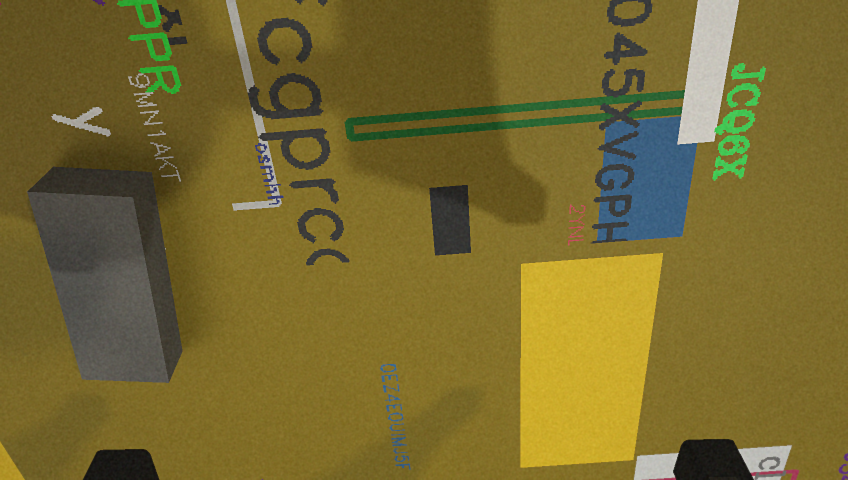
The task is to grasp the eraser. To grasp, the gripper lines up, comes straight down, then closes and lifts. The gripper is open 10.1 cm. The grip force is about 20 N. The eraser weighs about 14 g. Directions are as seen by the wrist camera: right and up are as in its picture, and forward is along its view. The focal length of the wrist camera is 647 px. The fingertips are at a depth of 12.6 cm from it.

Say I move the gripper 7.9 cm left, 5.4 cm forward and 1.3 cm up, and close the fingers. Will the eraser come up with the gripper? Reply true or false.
true
